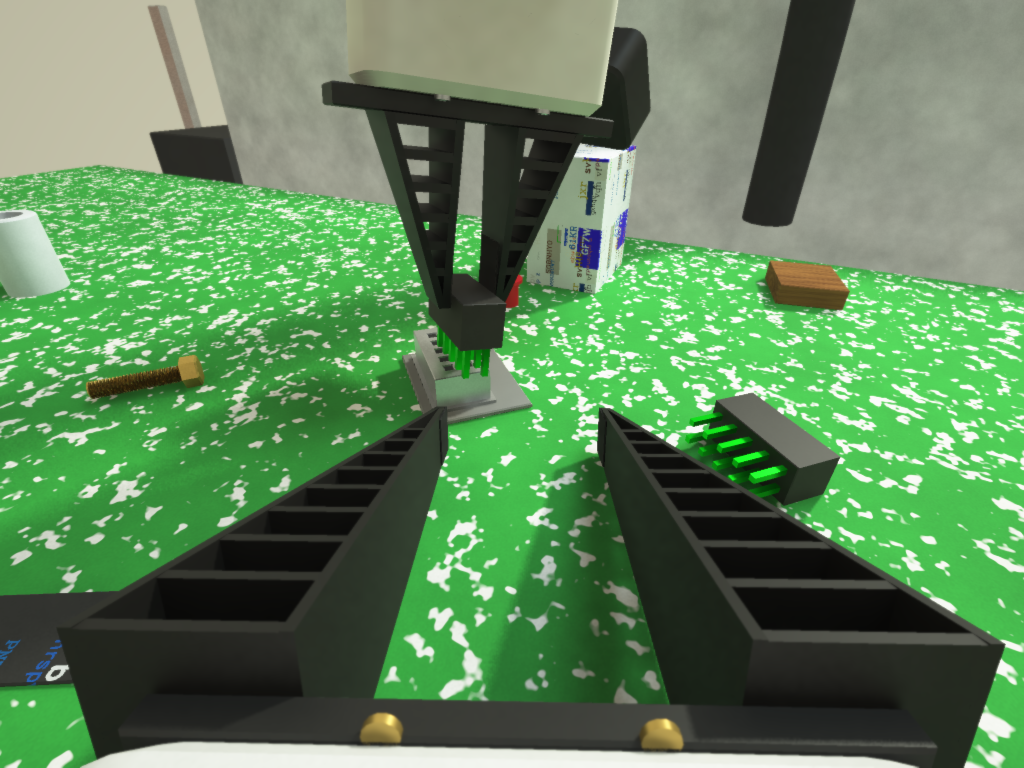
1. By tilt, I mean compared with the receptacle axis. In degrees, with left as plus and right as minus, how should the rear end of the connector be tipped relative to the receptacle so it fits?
+6°
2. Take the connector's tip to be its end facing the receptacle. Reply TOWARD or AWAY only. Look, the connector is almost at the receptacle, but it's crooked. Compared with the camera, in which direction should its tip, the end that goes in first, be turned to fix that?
AWAY
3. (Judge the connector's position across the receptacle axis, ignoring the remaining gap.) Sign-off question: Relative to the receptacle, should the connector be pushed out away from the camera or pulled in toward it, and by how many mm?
Out away from the camera, 16.0 mm
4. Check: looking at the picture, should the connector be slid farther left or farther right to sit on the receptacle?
Farther left
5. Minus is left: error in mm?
4.9 mm
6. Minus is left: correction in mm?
-4.9 mm
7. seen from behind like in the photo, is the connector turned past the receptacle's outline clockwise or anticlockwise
anticlockwise
